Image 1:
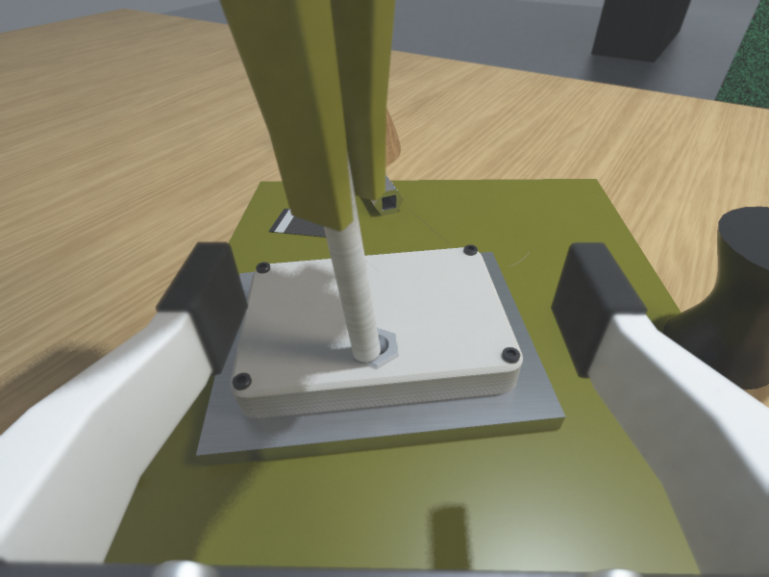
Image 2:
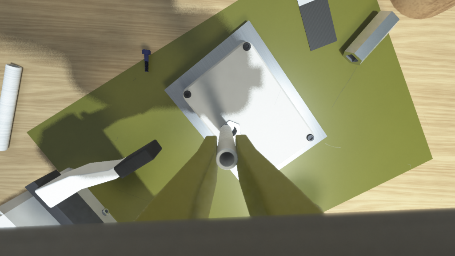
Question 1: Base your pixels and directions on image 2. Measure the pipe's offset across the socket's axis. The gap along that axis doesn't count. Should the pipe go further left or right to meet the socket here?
right
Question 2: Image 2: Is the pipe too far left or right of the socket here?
left
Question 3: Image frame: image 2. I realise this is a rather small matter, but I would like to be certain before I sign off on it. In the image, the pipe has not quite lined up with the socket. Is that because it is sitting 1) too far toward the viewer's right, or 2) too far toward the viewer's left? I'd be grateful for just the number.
2
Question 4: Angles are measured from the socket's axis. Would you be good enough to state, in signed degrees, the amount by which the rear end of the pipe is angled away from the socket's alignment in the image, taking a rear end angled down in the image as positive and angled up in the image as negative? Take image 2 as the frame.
-4.4°
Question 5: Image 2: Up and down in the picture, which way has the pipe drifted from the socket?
Up
